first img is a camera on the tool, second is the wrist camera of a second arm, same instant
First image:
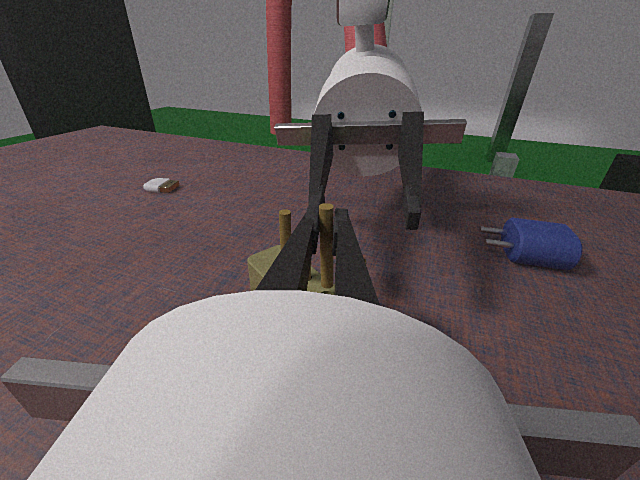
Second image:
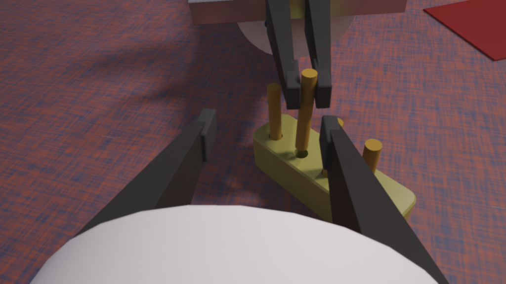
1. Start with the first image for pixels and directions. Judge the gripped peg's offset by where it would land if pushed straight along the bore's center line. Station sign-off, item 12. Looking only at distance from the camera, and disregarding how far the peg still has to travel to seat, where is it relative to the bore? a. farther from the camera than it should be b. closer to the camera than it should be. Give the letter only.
a
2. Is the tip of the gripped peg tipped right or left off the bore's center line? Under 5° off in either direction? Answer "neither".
neither
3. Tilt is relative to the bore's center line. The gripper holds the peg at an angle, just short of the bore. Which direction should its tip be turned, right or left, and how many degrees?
Left, 3 degrees
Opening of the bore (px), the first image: [326, 295]
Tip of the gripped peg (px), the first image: [327, 284]
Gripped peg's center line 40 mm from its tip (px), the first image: [326, 213]
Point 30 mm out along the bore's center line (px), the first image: [329, 246]
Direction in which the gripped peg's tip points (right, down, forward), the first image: [0.03, 0.86, 0.51]
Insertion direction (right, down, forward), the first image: [-0.02, 0.85, 0.52]
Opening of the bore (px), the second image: [300, 153]
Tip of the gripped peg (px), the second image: [301, 146]
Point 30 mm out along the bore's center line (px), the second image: [302, 108]
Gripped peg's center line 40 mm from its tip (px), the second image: [308, 79]
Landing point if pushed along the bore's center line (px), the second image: [301, 154]
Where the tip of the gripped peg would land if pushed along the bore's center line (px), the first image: [326, 294]
